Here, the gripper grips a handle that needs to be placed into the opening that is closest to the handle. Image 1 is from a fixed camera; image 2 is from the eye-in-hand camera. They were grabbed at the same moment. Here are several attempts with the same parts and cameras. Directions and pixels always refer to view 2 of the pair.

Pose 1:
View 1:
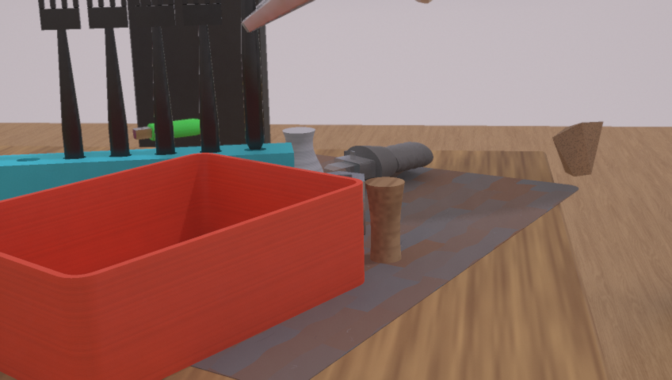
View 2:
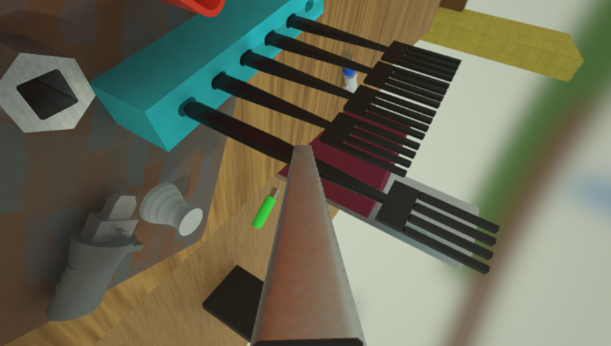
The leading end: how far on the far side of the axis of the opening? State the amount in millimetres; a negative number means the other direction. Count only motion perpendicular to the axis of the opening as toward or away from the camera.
0.0

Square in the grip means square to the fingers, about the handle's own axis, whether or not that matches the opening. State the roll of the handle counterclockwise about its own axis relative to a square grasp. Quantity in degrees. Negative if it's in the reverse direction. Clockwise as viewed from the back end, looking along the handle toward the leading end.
0.0

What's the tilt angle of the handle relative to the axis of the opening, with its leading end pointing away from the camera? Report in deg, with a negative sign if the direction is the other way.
0.0

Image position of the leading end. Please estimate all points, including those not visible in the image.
[187, 106]

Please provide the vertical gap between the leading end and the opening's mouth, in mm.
0.1

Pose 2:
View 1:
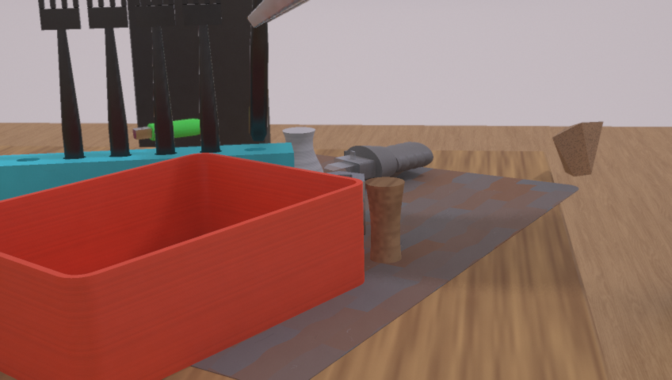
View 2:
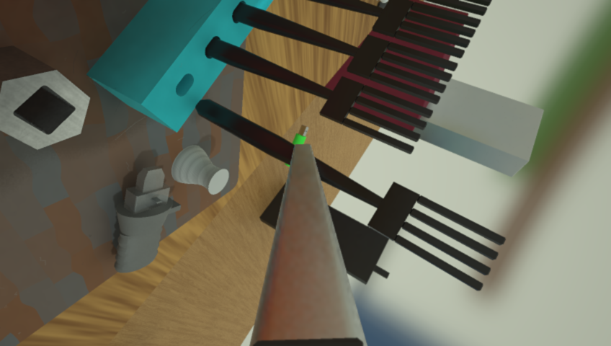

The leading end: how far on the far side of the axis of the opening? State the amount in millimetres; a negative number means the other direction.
11.3

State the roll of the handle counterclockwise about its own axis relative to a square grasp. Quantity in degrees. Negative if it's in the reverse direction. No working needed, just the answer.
17.6

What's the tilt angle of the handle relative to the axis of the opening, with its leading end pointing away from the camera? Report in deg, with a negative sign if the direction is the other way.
5.5

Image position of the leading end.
[199, 104]

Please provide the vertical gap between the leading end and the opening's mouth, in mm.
2.0

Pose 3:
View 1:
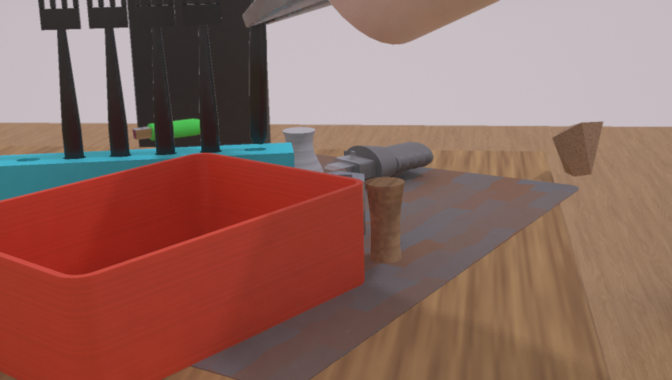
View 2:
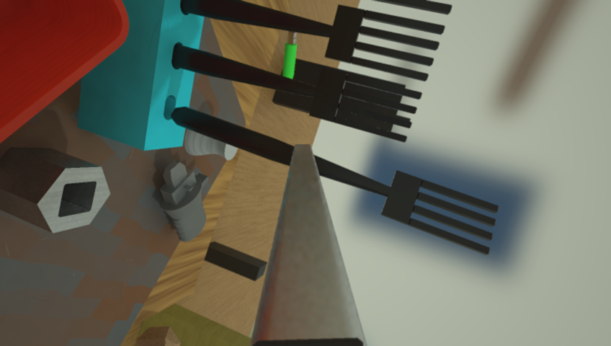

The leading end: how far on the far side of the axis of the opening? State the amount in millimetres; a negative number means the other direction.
-0.1

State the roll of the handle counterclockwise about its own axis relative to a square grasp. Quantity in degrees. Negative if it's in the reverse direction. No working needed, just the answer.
14.1

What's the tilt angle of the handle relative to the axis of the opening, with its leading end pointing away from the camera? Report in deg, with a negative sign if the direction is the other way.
0.6

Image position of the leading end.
[174, 113]

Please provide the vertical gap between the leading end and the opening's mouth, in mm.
3.1
